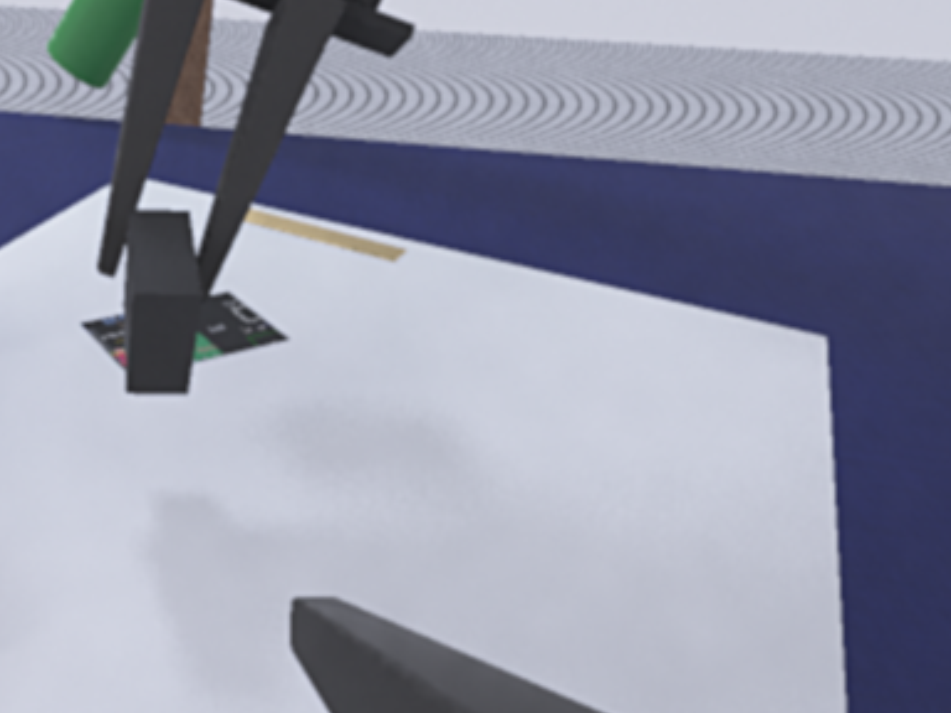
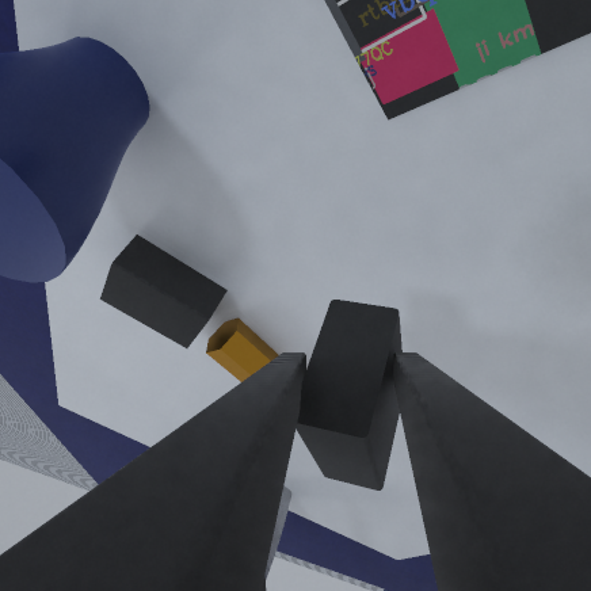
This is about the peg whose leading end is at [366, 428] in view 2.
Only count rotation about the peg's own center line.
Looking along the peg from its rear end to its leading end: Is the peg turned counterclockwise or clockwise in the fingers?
Clockwise
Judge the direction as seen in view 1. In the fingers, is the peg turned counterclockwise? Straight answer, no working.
Yes
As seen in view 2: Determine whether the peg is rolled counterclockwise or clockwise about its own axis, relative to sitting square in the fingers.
Clockwise
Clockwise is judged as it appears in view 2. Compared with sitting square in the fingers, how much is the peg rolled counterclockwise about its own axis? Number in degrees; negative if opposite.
-15
